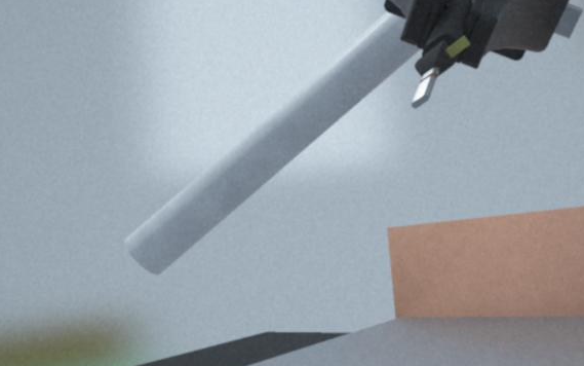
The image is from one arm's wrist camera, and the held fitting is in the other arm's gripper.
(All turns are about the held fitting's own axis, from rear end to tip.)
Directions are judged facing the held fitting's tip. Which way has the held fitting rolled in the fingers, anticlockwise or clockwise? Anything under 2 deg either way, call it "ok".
clockwise
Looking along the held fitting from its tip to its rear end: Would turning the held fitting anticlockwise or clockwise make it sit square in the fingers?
anticlockwise
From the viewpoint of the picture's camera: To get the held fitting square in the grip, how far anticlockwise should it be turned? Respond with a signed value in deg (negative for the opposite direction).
32
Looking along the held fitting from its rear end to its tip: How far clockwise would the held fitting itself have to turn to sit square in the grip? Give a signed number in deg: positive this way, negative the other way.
32
